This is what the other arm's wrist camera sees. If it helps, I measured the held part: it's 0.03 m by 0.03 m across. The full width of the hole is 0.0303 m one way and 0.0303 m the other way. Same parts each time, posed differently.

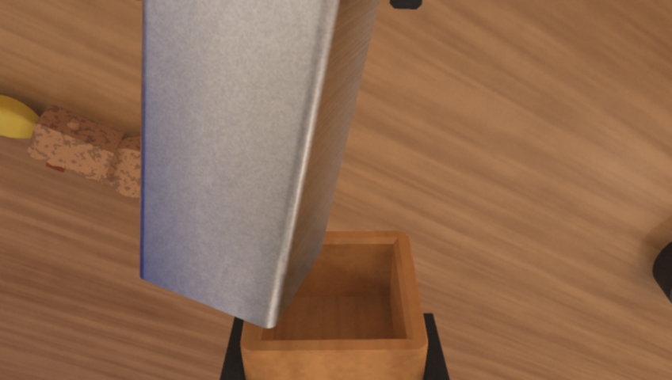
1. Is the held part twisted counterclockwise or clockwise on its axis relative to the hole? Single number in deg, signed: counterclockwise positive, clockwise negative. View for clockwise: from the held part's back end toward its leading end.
-19
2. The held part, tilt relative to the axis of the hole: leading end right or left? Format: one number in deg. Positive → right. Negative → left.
-12
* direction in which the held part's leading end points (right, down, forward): [-0.19, 0.83, 0.53]

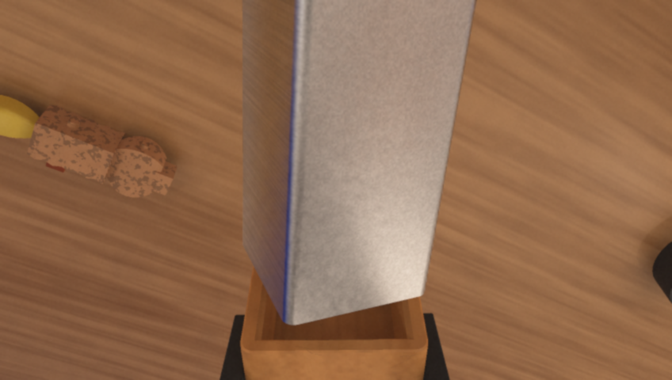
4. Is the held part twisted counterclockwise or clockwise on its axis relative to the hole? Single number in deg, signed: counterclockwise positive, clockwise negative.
23
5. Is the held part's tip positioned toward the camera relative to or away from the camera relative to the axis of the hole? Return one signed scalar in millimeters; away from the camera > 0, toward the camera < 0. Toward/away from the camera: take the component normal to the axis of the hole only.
-5.7
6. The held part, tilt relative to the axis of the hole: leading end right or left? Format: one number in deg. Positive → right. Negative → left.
-4
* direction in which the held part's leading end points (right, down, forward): [-0.07, 0.89, 0.45]

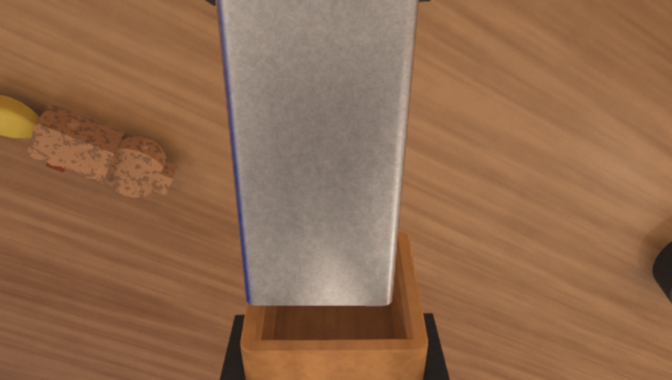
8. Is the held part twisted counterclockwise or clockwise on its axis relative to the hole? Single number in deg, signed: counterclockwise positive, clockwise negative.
0
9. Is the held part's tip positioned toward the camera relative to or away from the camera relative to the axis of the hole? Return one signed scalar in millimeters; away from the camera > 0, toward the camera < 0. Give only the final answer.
1.3
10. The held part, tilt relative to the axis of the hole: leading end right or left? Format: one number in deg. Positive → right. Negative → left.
-1
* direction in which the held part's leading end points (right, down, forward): [-0.01, 0.85, 0.53]

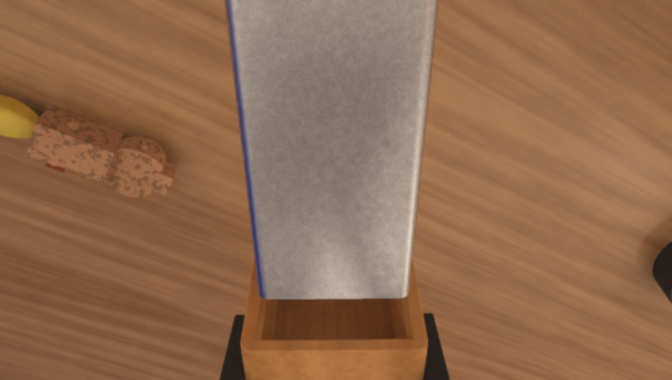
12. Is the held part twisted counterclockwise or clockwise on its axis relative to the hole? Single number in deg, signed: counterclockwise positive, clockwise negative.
0
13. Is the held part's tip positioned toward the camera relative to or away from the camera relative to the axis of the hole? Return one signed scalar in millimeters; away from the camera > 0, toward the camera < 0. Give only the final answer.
0.0
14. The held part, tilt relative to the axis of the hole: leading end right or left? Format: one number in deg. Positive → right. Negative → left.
0
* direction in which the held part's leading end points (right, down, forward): [0.00, 0.82, 0.57]

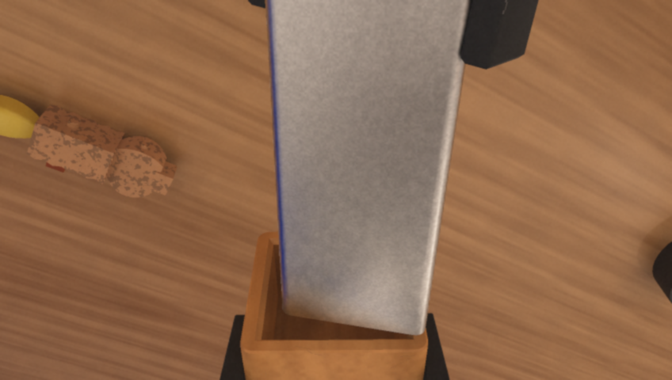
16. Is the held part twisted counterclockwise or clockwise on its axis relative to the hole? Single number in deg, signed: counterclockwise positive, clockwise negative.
-12
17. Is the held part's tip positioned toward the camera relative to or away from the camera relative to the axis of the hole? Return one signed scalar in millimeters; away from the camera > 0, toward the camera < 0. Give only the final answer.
0.2
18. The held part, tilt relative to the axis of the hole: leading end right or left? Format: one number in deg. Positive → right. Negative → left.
-1
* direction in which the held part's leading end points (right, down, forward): [-0.01, 0.83, 0.56]

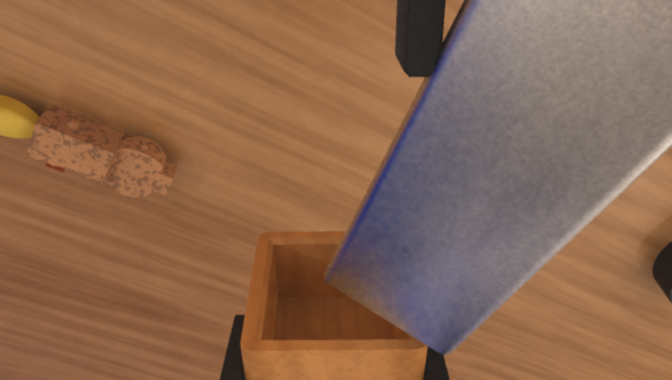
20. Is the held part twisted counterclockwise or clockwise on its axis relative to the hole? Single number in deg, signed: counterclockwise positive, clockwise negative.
-26
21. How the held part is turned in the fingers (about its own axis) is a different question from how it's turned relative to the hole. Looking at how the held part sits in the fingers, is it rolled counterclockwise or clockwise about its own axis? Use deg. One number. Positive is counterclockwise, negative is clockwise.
-28
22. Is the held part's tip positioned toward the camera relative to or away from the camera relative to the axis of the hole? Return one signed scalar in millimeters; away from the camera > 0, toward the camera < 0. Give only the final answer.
-0.6
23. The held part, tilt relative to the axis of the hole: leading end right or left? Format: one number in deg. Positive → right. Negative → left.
-17
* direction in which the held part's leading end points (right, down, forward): [-0.27, 0.62, 0.74]

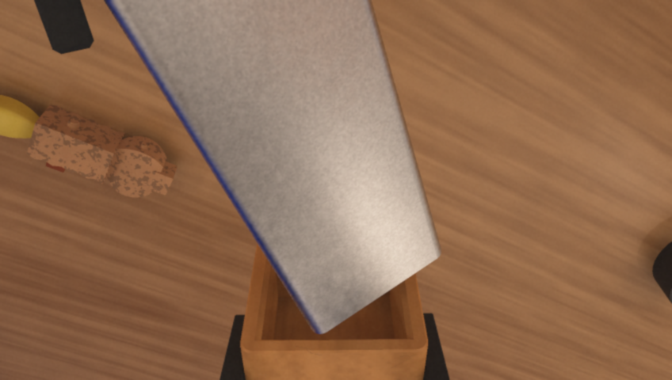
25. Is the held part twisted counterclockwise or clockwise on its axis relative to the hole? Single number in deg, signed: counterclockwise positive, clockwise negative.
27
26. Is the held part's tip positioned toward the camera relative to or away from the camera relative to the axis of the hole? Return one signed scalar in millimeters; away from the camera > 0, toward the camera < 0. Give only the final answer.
-2.6
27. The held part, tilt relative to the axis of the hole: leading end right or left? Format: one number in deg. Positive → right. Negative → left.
17
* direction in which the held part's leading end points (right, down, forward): [0.30, 0.69, 0.66]

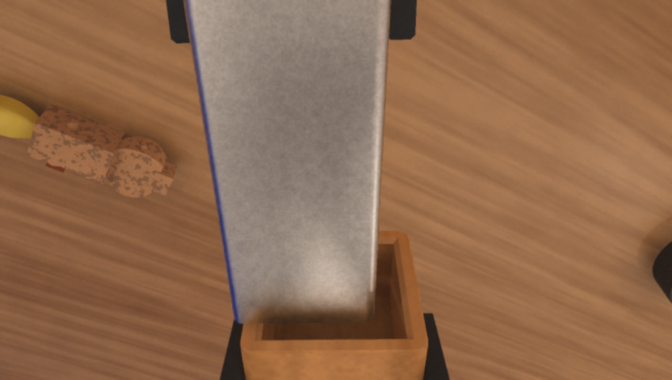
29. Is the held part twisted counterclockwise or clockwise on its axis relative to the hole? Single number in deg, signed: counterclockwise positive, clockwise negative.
0
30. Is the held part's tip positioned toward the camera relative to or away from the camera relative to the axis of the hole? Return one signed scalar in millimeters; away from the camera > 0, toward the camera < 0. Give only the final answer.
3.0
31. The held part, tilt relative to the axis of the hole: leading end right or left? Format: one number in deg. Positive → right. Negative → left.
0
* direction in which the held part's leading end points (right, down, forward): [0.00, 0.82, 0.57]
